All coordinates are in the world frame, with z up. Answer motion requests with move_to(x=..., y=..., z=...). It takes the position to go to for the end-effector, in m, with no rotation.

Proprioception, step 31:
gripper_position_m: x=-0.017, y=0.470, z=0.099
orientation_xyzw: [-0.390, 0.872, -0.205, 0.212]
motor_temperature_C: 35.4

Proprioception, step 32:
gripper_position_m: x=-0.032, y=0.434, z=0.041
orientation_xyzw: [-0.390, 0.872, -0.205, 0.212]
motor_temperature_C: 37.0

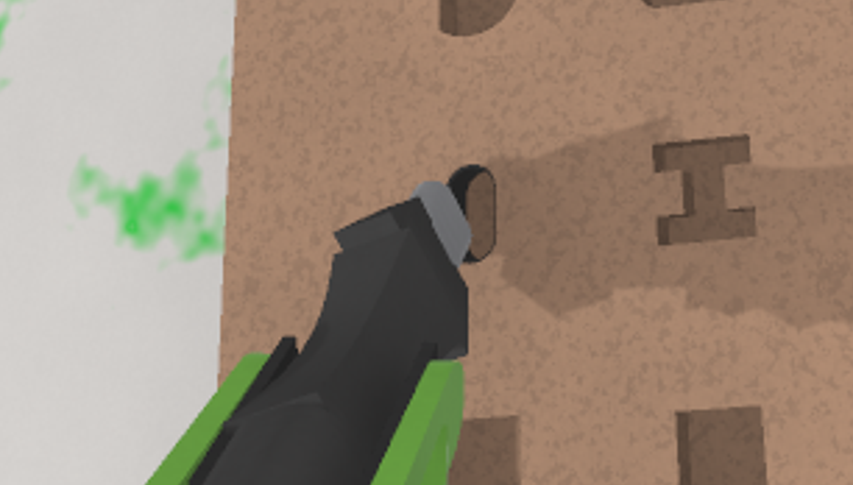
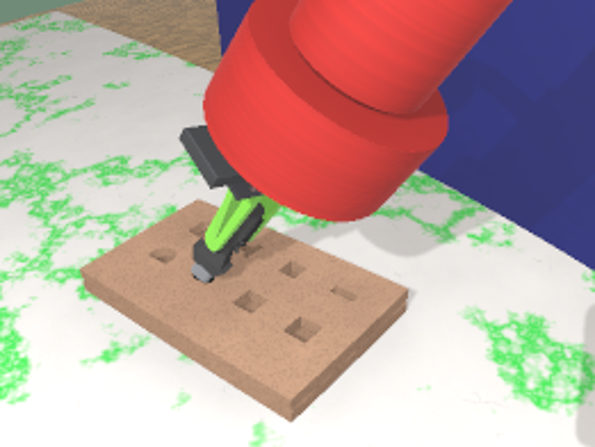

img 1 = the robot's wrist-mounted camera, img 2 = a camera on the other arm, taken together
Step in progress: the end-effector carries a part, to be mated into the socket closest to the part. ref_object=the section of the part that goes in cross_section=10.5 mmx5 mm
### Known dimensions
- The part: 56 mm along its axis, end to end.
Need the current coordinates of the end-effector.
x=-0.032, y=0.434, z=0.041
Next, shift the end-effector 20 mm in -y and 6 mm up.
move_to(x=-0.032, y=0.414, z=0.047)
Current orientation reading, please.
[-0.390, 0.872, -0.205, 0.212]
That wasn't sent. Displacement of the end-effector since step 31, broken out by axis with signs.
x=-0.015, y=-0.036, z=-0.058
